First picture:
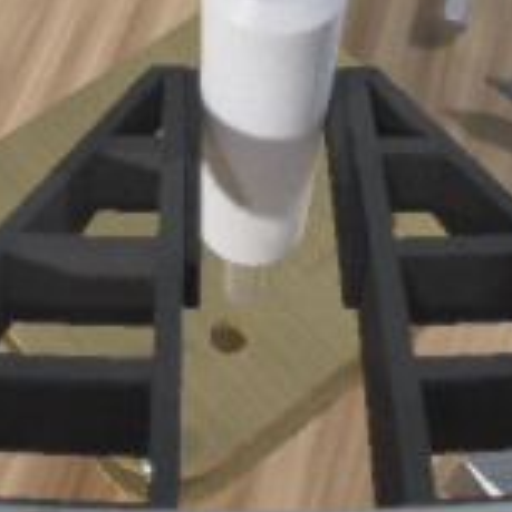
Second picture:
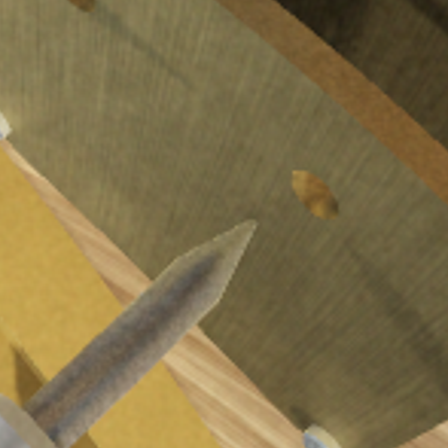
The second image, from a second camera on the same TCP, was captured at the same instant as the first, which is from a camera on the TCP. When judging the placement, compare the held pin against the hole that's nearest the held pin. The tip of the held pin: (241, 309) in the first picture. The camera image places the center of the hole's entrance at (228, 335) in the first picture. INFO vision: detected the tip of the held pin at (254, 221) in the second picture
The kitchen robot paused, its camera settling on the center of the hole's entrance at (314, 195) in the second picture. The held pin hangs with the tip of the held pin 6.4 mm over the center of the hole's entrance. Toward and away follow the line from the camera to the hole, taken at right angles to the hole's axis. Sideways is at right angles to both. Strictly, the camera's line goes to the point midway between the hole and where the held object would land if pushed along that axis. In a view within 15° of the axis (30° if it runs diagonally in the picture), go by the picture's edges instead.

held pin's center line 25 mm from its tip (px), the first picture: (249, 237)
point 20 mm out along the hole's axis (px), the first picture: (233, 284)
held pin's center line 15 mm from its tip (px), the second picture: (148, 329)
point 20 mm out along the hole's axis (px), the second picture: (178, 337)
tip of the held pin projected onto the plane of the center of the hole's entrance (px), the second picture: (294, 179)
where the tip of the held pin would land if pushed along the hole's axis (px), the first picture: (239, 324)
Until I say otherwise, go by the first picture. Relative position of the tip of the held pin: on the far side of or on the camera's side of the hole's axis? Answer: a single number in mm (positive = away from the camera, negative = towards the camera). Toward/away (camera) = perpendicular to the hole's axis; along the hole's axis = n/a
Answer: 2.1
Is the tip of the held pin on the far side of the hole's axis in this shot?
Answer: yes
